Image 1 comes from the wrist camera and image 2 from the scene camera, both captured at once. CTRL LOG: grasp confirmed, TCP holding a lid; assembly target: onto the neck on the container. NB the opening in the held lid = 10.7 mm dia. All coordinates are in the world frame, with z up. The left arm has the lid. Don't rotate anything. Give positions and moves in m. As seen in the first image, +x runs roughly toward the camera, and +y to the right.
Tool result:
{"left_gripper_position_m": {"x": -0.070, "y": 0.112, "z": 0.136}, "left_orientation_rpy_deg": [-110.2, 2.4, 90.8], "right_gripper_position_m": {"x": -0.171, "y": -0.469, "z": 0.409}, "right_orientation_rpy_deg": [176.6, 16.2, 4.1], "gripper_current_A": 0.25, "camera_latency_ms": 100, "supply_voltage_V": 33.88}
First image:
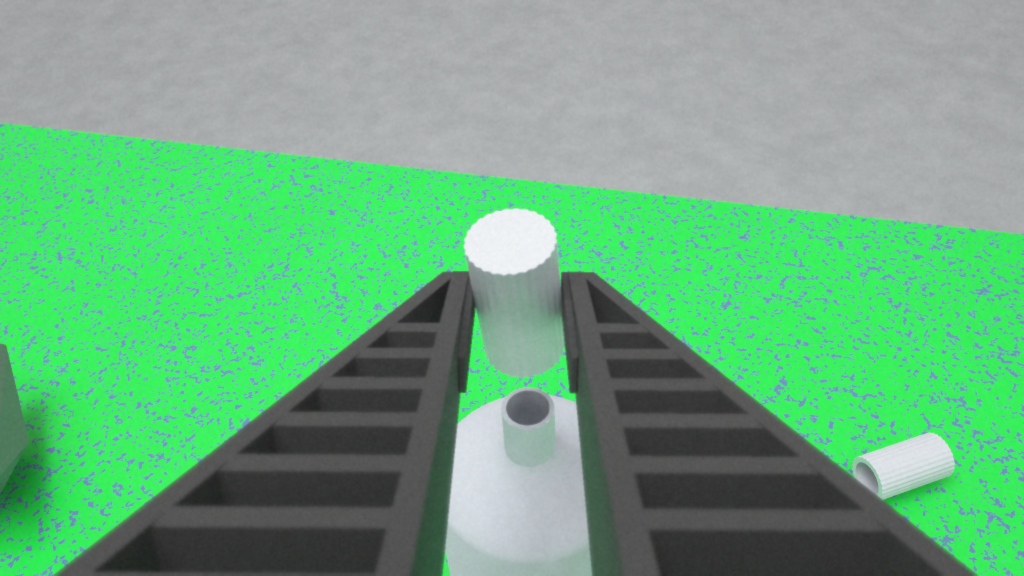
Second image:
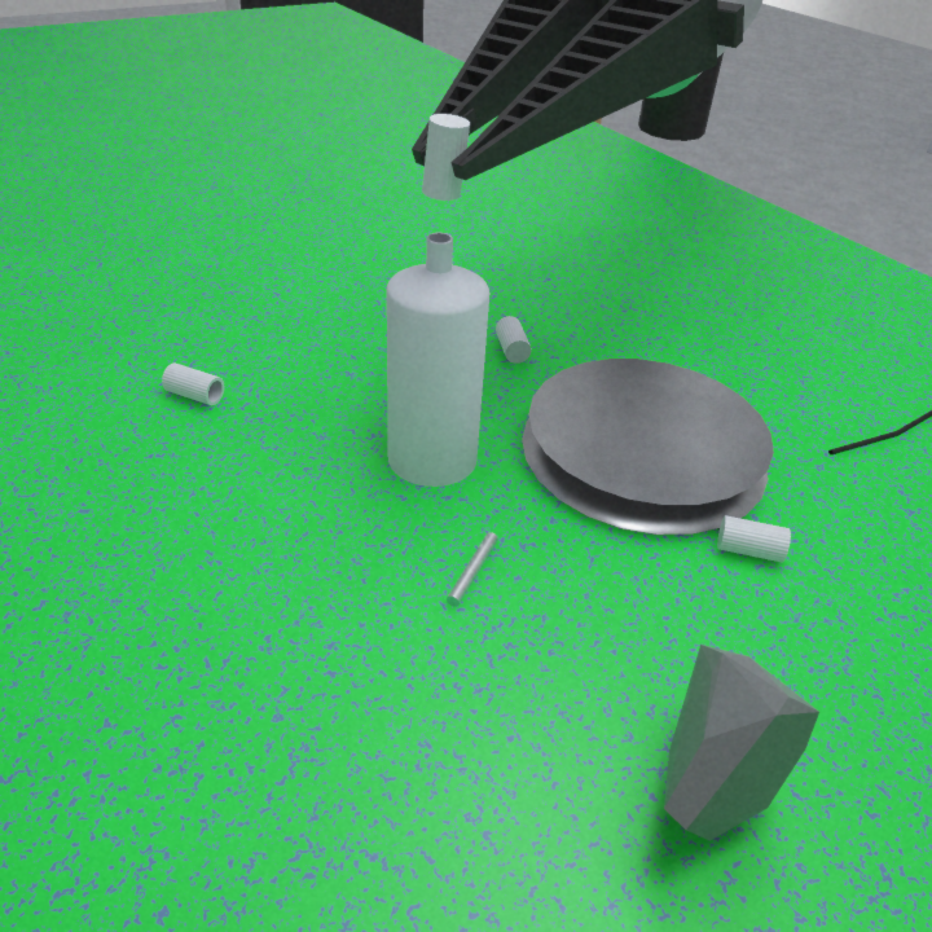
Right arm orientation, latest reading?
[176.6, 16.2, 4.1]
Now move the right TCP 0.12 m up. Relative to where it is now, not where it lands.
{"x": 0.000, "y": 0.000, "z": 0.120}
